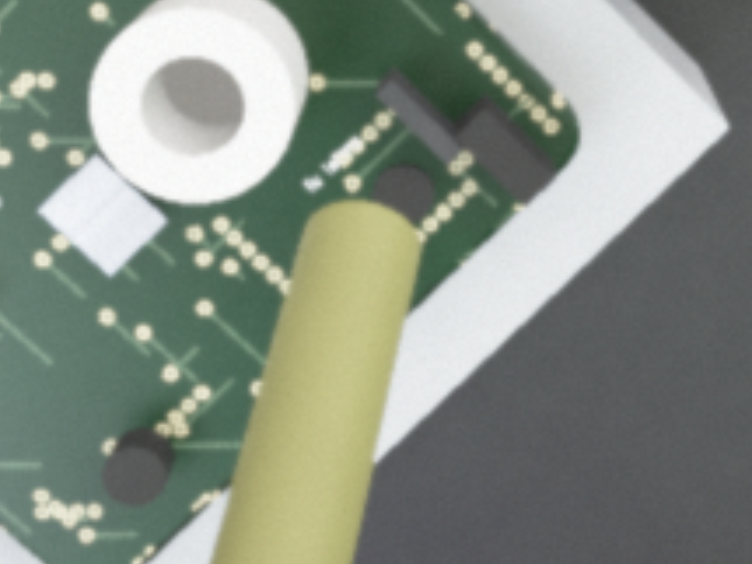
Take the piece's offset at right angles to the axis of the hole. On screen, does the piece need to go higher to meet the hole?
Yes
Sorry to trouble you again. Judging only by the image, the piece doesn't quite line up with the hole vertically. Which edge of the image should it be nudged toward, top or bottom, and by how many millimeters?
Top, 4.0 mm
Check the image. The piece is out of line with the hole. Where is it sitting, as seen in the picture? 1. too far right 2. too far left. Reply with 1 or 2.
1
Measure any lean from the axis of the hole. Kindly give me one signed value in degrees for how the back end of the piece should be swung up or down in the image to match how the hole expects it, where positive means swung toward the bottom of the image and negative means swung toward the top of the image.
-29.0°
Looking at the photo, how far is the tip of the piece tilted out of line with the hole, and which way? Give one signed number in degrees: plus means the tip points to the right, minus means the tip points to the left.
8.3°
